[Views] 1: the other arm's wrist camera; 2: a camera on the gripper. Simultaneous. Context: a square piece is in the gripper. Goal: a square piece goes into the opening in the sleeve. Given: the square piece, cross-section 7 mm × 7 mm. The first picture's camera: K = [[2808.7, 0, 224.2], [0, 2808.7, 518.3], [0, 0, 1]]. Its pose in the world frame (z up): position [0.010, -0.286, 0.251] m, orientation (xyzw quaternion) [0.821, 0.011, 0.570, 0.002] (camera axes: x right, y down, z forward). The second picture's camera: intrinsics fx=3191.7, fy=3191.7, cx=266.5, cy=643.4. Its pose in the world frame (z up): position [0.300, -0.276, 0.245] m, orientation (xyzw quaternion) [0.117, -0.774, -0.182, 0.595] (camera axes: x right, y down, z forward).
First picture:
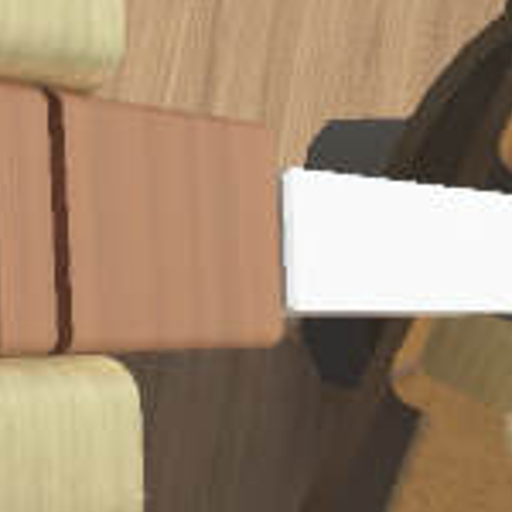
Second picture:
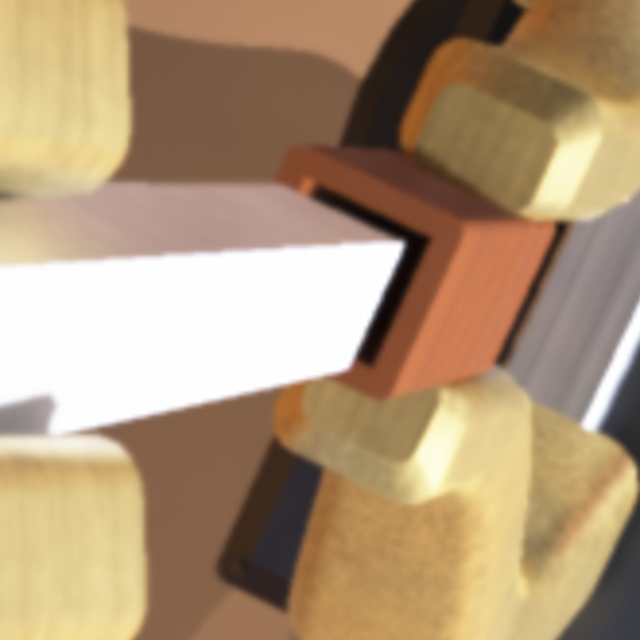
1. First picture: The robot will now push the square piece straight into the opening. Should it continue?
Yes. It's lined up and straight, so slide it straight in.
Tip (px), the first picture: (225, 243)
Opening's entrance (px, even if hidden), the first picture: (175, 240)
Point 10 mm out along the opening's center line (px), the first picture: (255, 245)
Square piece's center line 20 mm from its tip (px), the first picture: (366, 250)
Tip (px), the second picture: (315, 276)
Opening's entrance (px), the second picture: (339, 272)
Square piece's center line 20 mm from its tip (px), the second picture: (210, 287)
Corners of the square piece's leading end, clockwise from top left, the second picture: (283, 185), (404, 243), (348, 367), (228, 309)
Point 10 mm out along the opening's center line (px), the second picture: (292, 277)
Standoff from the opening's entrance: 6 mm
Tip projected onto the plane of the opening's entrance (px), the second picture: (342, 273)
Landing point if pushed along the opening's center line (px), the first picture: (178, 240)
